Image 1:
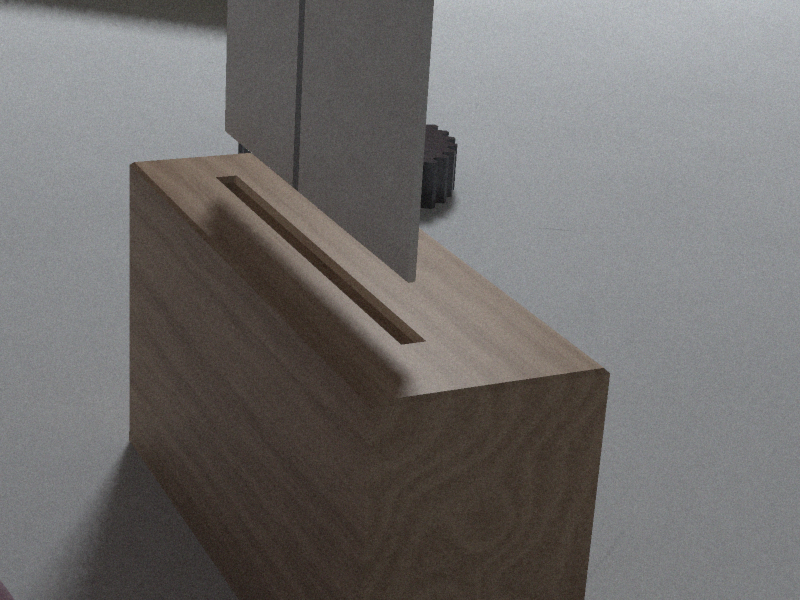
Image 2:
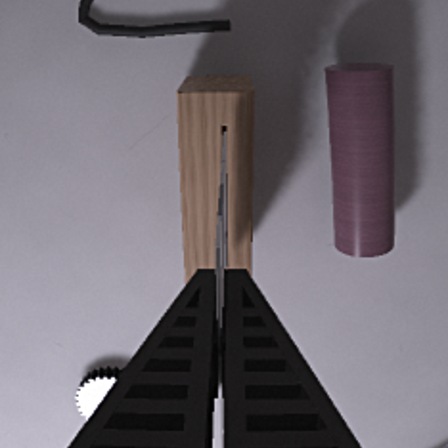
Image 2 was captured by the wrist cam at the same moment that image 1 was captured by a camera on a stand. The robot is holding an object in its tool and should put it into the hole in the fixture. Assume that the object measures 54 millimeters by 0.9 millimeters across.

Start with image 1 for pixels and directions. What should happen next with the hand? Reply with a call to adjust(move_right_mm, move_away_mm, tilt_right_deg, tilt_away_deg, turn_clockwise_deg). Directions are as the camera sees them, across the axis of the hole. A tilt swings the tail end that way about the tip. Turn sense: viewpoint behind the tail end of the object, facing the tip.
adjust(0.2, 0.0, 0, 0, 0)
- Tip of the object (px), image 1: (309, 199)
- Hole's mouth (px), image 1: (309, 250)
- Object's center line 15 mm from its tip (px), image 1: (314, 70)
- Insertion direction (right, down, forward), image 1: [-0.06, 0.93, 0.37]
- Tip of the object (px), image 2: (225, 206)
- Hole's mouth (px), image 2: (225, 199)
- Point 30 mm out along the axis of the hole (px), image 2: (223, 234)
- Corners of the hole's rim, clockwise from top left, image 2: (222, 128), (227, 128), (227, 263), (223, 263)
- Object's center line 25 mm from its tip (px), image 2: (224, 236)
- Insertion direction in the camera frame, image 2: [0.00, -0.54, 0.84]
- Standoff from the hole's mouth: 6.2 mm
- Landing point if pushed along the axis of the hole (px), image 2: (225, 199)
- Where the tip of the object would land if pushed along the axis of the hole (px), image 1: (307, 250)
